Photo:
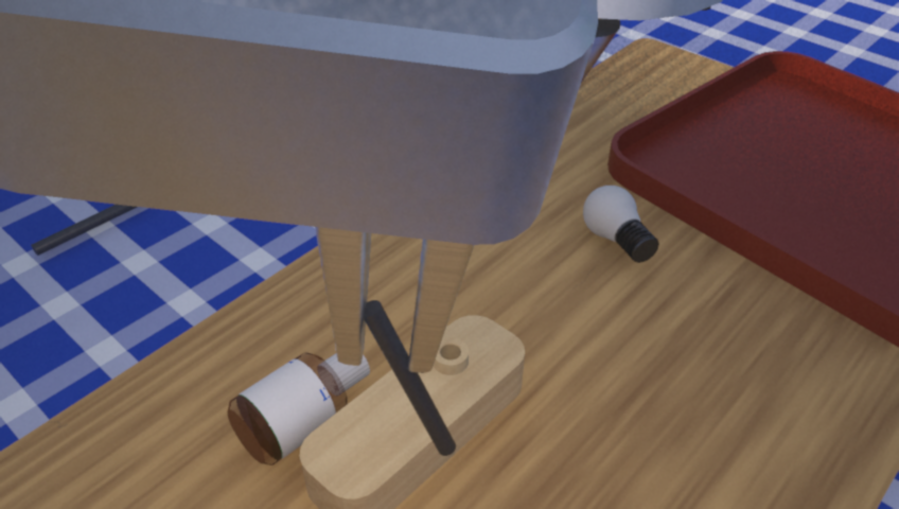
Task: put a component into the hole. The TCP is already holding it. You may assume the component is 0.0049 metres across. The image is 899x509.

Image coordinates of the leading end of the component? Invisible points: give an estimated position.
(447, 447)
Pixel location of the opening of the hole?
(450, 351)
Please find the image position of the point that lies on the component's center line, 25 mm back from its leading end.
(413, 387)
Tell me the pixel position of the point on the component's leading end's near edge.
(447, 455)
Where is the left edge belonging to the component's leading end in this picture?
(437, 449)
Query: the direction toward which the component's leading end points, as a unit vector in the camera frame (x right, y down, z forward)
[0.32, 0.71, 0.63]
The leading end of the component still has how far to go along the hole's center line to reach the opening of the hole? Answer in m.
0.011 m
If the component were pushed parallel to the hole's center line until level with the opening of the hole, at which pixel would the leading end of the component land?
(447, 471)
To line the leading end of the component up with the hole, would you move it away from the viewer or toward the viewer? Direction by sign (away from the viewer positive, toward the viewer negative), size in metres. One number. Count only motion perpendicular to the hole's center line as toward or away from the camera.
0.042
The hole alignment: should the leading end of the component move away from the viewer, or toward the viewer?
away
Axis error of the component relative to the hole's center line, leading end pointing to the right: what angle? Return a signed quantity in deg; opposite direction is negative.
18
